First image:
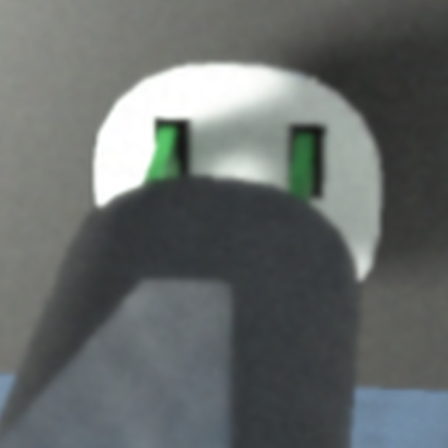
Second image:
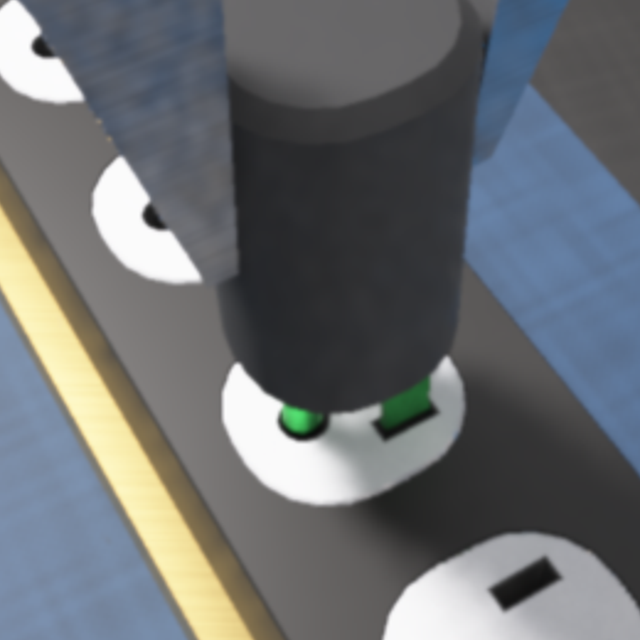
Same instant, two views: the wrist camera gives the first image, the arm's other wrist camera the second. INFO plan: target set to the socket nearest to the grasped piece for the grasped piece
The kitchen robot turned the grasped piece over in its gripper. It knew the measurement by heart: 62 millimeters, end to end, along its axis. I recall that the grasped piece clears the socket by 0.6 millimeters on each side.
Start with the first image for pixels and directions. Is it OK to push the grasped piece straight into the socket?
Yes. It's lined up and straight, so slide it straight in.
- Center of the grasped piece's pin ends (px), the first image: (236, 205)
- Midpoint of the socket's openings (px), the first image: (239, 204)
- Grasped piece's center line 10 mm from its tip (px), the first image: (223, 260)
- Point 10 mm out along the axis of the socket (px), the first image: (226, 259)
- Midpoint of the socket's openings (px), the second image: (344, 398)
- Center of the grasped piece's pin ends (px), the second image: (343, 396)
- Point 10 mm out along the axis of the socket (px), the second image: (342, 353)
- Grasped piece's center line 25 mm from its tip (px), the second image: (338, 274)
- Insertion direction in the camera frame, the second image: [-0.01, 0.55, 0.83]
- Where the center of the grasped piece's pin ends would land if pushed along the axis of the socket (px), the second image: (343, 397)
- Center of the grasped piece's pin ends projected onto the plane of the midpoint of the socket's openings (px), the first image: (236, 204)
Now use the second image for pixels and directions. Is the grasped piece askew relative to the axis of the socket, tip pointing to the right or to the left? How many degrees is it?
0°
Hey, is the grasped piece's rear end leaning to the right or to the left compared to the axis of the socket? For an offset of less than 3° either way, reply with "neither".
neither
